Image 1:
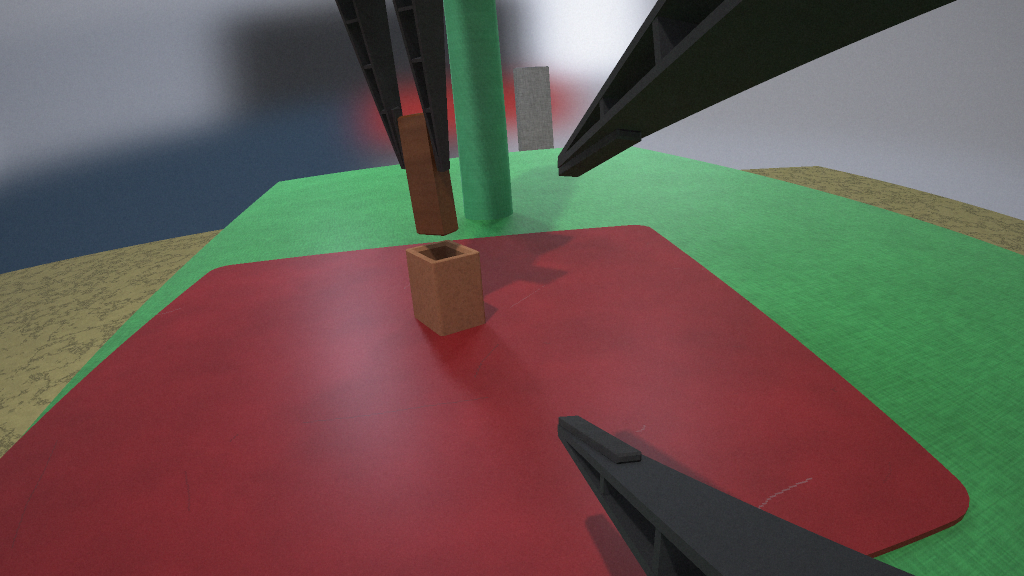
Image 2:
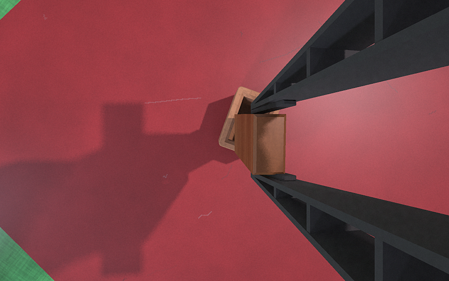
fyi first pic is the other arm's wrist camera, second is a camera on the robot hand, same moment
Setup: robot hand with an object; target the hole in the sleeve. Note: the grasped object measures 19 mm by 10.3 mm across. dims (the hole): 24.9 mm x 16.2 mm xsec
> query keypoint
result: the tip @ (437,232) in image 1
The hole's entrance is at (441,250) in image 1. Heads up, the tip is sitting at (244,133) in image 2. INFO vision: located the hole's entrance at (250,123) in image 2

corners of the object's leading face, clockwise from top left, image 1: (419,234), (431,229), (456,231), (444,235)
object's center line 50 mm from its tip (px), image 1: (420,131)
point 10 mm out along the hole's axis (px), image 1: (439,230)
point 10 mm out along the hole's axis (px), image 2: (252,122)
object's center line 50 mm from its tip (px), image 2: (264,142)
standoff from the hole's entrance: 7.3 mm
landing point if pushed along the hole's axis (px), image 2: (243,132)
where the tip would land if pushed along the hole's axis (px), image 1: (439,247)
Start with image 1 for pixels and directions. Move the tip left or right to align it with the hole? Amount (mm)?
right, 0.7 mm
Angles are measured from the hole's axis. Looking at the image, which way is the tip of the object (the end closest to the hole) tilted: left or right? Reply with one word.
right
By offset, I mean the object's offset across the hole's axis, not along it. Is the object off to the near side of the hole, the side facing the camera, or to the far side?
far
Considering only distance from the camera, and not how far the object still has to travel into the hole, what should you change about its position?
Move it closer to the camera
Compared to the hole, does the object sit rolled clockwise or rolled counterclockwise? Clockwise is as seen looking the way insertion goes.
counterclockwise
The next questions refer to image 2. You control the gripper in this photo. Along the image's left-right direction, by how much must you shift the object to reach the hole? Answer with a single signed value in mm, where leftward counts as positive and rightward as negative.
-3.9 mm
